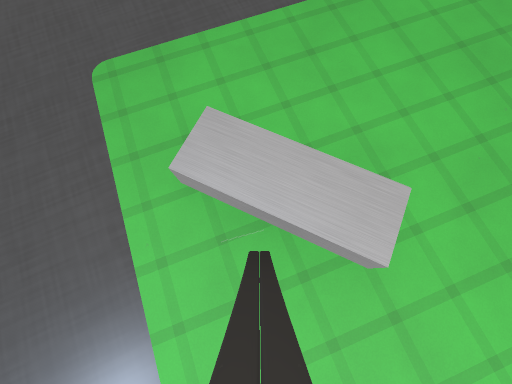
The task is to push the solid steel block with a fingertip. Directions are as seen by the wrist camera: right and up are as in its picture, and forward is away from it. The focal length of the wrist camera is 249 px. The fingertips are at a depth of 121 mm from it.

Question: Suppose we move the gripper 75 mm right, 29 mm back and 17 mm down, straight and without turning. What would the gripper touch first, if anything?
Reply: Nothing

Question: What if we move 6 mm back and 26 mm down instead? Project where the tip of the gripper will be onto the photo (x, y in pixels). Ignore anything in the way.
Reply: (259, 317)

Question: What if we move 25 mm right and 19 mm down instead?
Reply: (309, 296)
